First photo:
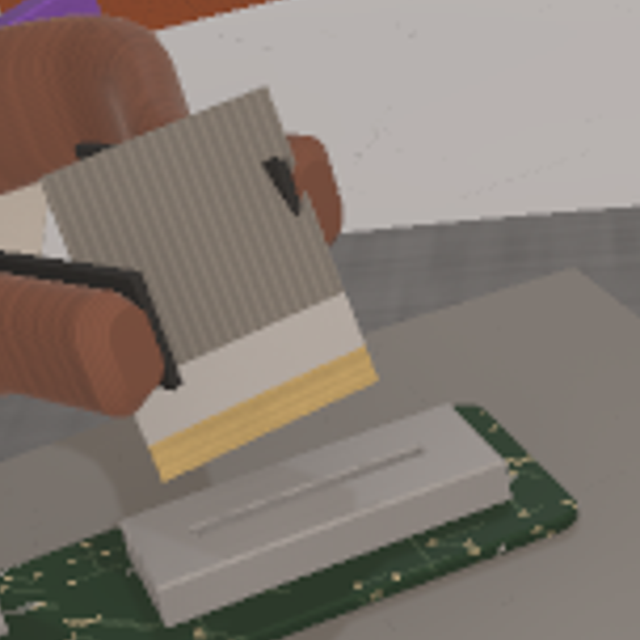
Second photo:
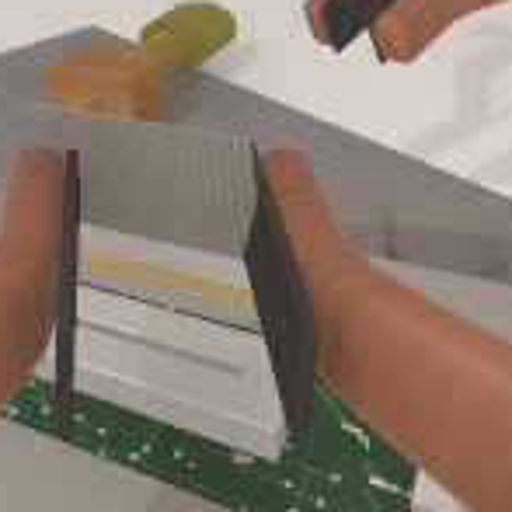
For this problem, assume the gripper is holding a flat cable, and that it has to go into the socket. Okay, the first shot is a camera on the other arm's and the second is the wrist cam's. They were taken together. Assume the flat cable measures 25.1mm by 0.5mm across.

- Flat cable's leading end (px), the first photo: (272, 430)
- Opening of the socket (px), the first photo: (309, 488)
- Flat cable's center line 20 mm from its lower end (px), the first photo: (200, 248)
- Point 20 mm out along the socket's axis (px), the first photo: (275, 323)
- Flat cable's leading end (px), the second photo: (175, 285)
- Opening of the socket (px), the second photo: (154, 343)
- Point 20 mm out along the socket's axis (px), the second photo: (143, 220)
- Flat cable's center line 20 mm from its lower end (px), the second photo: (154, 193)
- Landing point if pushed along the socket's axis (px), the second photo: (179, 341)
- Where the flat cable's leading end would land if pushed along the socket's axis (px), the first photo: (288, 506)

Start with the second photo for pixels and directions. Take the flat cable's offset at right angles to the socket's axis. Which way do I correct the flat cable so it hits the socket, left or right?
left

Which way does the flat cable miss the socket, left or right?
right

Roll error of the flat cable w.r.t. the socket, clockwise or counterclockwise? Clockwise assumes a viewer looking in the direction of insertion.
Counterclockwise

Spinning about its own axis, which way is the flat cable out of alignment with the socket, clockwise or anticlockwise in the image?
It's out anticlockwise.

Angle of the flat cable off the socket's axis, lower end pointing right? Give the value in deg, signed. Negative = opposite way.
5

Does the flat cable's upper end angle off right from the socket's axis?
No

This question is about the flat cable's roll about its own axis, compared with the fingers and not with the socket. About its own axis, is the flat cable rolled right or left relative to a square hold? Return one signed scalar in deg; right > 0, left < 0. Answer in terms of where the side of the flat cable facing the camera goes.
-22

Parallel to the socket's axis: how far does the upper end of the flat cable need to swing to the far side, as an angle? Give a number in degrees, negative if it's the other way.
21

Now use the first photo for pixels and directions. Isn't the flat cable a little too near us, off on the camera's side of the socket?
Yes

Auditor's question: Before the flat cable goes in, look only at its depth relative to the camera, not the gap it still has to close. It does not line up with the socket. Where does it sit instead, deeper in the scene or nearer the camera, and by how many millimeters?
Nearer the camera, 2 mm

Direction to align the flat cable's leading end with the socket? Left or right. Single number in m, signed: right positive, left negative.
0.003

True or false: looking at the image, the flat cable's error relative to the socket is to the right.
False
